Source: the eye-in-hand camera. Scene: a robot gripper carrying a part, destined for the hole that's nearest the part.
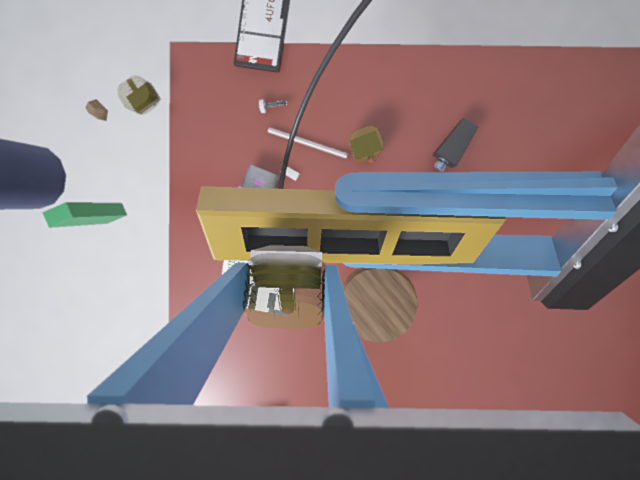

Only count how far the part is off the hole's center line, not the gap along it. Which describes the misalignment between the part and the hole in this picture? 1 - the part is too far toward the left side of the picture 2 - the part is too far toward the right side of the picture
2

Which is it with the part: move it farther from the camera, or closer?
Move it farther from the camera, 6.7 mm.

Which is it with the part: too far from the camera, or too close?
Too close to the camera, 6.7 mm.

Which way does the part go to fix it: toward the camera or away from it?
Away from the camera, 6.7 mm.
